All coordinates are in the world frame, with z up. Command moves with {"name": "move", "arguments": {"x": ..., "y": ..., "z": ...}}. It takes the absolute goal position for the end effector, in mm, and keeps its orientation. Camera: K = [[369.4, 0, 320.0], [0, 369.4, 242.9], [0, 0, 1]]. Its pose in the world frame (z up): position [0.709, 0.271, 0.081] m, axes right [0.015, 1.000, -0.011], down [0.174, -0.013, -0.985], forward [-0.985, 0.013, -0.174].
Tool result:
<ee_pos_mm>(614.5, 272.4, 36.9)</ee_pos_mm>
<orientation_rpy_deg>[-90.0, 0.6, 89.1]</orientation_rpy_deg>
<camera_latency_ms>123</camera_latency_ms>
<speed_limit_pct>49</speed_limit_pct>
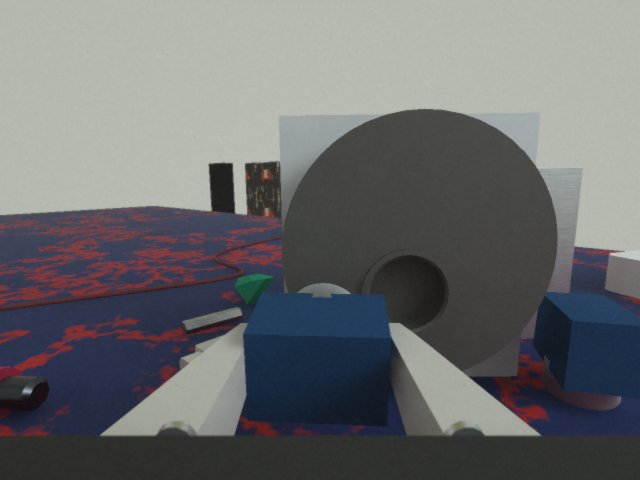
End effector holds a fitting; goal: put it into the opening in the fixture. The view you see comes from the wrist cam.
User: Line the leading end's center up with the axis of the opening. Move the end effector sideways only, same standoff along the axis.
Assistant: {"name": "move", "arguments": {"x": 614.9, "y": 300.5, "z": 41.7}}
